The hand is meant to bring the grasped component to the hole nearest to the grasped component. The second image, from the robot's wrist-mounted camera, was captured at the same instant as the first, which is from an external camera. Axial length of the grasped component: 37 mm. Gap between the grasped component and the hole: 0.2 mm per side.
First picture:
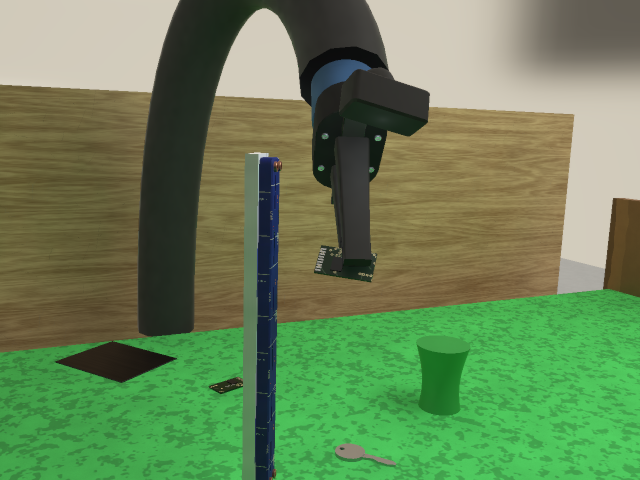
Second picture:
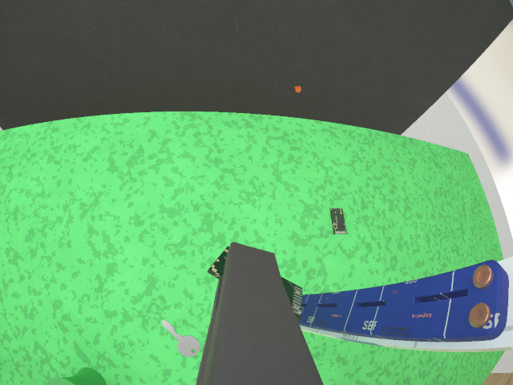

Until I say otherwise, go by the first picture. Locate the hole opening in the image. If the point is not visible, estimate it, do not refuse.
[274, 248]
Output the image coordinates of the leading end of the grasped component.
[317, 258]
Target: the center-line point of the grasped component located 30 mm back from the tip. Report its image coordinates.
[363, 266]
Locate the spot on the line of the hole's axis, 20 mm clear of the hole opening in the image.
[305, 250]
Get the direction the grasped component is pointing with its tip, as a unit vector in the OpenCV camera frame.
[-0.97, -0.15, 0.20]
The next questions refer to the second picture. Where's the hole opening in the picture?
[368, 304]
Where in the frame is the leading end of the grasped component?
[300, 303]
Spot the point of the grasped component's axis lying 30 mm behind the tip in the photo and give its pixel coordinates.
[233, 267]
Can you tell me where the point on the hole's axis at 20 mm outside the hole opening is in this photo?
[331, 287]
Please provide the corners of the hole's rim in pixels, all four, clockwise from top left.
[353, 302], [386, 300], [384, 305], [352, 306]
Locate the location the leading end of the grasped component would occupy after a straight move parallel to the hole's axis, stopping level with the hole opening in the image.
[351, 324]
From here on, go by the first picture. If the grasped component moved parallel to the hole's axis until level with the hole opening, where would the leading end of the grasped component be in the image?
[277, 256]
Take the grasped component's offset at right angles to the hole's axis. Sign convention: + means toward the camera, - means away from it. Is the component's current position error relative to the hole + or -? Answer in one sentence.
The error is -.
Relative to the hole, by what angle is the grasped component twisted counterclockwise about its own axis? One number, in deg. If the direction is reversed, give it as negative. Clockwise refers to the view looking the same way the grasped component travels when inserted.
-44
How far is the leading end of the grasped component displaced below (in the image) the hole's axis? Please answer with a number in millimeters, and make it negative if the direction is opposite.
+5
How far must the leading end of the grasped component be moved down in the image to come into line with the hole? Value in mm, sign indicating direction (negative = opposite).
-5
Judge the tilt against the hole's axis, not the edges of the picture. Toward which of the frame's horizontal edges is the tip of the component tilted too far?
Toward the top edge
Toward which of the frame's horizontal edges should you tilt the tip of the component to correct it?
Toward the bottom edge
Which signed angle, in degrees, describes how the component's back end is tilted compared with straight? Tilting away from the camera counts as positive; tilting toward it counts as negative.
-3°
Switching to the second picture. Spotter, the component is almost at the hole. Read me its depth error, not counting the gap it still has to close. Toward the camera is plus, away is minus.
-5 mm
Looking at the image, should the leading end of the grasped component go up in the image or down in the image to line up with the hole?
Up
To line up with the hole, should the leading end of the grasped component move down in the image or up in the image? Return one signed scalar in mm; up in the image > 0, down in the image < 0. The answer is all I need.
+11
